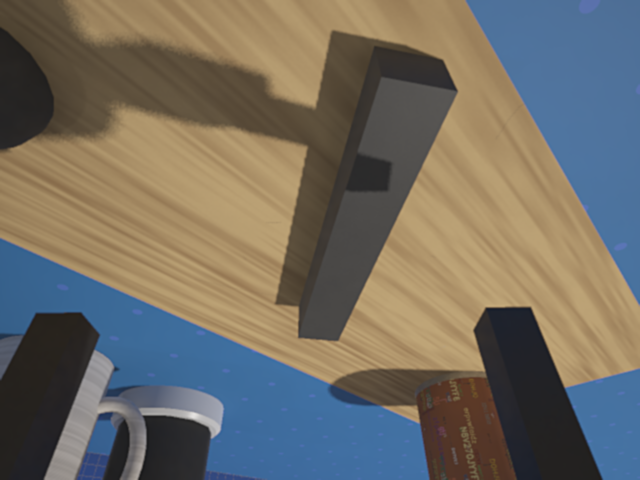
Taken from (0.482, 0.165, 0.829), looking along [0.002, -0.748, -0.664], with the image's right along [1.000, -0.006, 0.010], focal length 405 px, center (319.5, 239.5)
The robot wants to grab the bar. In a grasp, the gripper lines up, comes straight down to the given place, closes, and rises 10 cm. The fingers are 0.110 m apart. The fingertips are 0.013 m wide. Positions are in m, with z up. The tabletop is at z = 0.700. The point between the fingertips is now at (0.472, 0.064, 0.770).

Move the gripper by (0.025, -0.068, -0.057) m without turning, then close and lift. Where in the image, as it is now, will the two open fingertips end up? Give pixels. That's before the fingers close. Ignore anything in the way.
(239, 290) and (458, 288)

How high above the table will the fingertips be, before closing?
0.013 m

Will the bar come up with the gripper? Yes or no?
Yes
